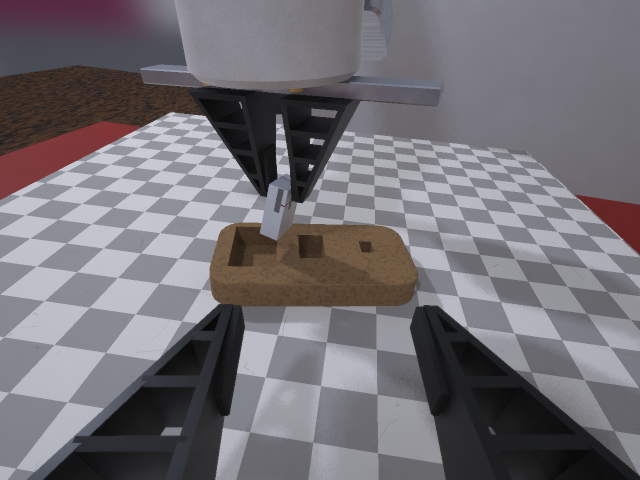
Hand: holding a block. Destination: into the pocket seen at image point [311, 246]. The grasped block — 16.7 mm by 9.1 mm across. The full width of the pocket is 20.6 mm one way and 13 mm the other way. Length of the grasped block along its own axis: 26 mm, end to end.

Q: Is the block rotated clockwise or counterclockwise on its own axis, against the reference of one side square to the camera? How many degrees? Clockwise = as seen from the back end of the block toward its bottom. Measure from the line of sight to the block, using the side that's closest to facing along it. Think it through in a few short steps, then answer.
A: Across its bottom, its midline runs from (267, 226) to (284, 233)
Square to the camera, that would run from (266, 228) to (285, 232)
So it's rolled about 20° clockwise
Answer: 20° clockwise
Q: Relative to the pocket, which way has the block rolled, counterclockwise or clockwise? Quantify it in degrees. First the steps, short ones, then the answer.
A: Across its bottom, its midline runs from (267, 226) to (284, 233)
Matched to the pocket, that would run from (266, 228) to (285, 231)
So it's rolled about 26° clockwise
Answer: 26° clockwise
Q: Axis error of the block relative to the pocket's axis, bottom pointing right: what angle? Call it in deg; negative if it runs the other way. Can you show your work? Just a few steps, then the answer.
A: Bottom at (276, 230)
20 mm back along its center line: (284, 194)
If it were straight, that would be at (276, 193)
The difference has a component of 7.6 px right
At about 2.18 px/mm, that's 7.6 / 2.18 = 3.5 mm
Its back end leans asin(3.5 / 20) = 10° that way, so its bottom points left
Answer: -10
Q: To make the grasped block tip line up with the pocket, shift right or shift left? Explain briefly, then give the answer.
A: Bottom at (276, 230), pocket at (311, 246)
Gap along the axis ≈ 9.3 mm
Pushed straight in, it lands at (275, 245)
Its miss has a component of 35.6 px left
Scale that way ≈ 1.97 px/mm
Offset = 35.6 / 1.97 = 18.1 mm
Answer: right
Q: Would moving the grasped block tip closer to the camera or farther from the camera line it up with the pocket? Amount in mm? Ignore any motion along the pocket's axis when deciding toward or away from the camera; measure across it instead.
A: 0.9 mm farther
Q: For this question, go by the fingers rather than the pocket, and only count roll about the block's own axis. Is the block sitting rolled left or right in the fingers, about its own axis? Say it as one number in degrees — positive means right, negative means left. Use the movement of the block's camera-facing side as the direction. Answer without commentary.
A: 1
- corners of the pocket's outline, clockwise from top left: (298, 234), (322, 235), (325, 258), (299, 257)
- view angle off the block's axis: 58°
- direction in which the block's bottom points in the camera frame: [-0.25, 0.82, 0.52]
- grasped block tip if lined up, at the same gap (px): (312, 230)
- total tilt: 10°
